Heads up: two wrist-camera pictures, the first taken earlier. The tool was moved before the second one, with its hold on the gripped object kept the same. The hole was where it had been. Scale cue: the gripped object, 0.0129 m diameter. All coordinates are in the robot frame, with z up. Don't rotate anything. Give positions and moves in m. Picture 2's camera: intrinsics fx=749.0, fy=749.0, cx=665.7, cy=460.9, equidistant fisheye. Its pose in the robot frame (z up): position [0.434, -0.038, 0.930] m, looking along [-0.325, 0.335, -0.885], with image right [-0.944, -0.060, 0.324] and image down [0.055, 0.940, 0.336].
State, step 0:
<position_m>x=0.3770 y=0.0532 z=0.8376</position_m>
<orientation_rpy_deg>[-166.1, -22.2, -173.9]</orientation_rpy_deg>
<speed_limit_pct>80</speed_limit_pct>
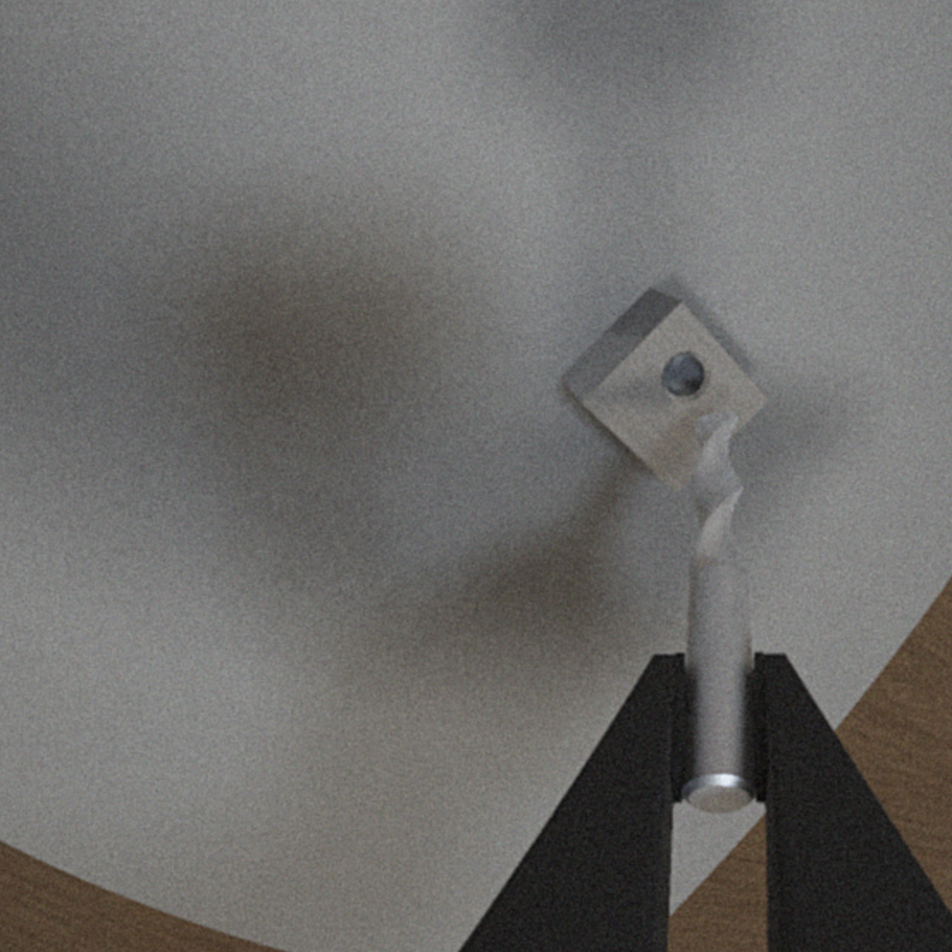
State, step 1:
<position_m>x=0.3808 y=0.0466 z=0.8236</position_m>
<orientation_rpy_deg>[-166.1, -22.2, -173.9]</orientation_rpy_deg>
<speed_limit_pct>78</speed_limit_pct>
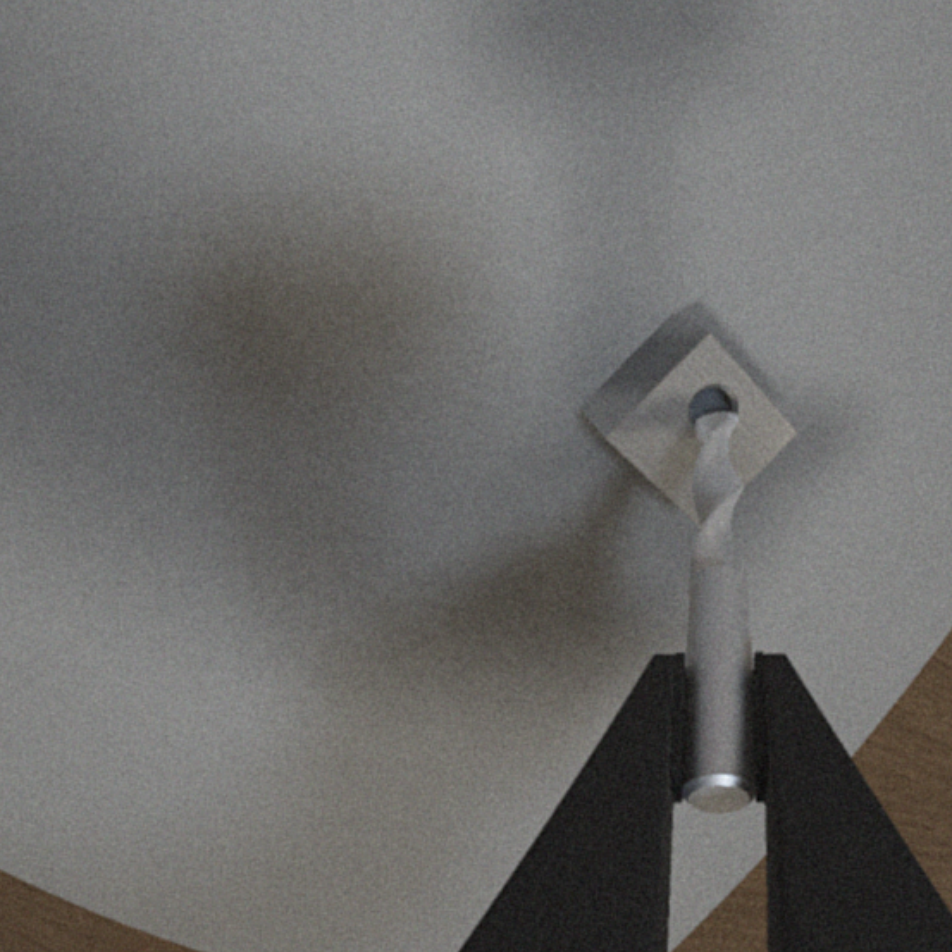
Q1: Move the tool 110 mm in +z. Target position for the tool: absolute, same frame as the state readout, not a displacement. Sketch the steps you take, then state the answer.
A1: Now at x=0.3808 y=0.0466 z=0.8236
Move by x=0.0000 y=0.0000 z=0.1100
x: 0.3808 + 0.0000 = 0.3808
y: 0.0466 + 0.0000 = 0.0466
z: 0.8236 + 0.1100 = 0.9336
So: x=0.3808 y=0.0466 z=0.9336

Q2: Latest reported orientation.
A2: [-166.1, -22.2, -173.9]

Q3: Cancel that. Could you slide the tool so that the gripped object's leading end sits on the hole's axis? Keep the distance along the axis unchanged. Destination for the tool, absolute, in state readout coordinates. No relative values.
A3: x=0.3808 y=0.0443 z=0.8236

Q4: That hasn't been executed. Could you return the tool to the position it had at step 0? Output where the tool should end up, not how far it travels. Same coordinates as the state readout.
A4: x=0.3770 y=0.0532 z=0.8376
